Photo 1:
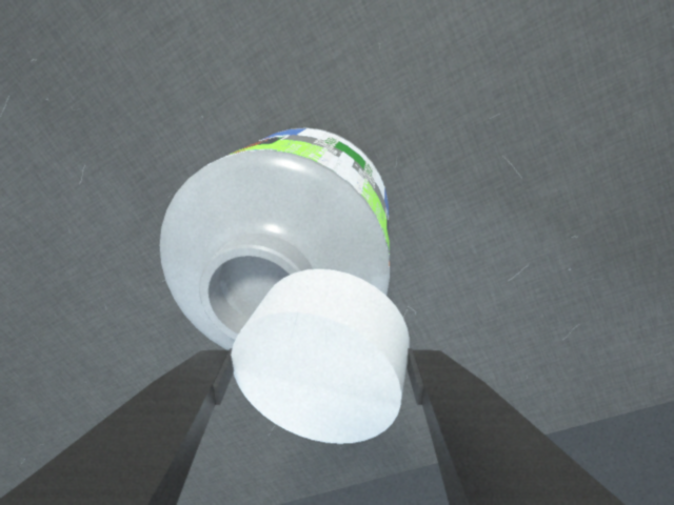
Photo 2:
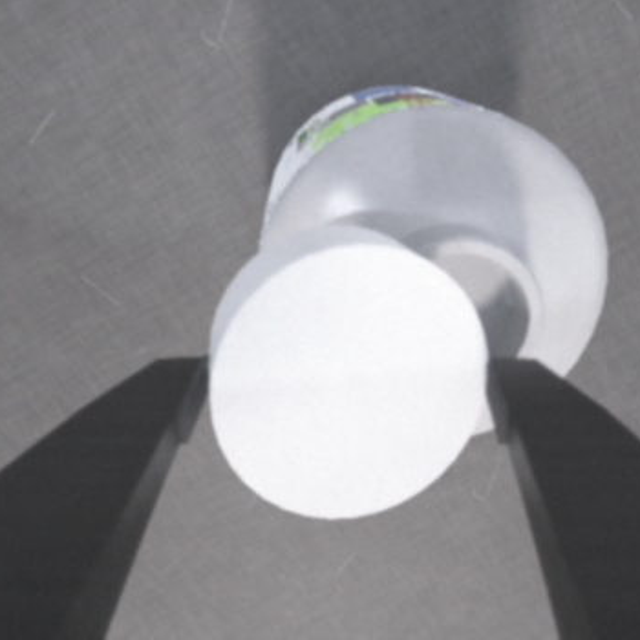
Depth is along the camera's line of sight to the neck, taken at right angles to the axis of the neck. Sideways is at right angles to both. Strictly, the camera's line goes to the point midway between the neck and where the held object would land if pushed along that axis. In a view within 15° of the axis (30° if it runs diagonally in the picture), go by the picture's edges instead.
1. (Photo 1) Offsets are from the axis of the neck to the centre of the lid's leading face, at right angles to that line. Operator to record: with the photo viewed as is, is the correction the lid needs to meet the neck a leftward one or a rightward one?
Leftward
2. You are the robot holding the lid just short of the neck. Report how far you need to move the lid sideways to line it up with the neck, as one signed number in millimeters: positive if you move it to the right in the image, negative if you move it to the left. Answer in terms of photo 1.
-24.4 mm
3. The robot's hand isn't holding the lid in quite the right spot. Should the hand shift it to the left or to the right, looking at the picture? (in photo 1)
It should shift it to the left.
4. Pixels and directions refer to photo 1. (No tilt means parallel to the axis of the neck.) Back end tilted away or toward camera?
away
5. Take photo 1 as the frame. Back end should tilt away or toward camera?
toward
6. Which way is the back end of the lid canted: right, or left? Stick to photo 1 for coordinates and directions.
It's canted left.
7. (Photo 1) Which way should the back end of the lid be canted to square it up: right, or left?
It should be canted right.
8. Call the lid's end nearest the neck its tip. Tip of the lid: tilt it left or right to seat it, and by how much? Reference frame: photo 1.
Left by 6°
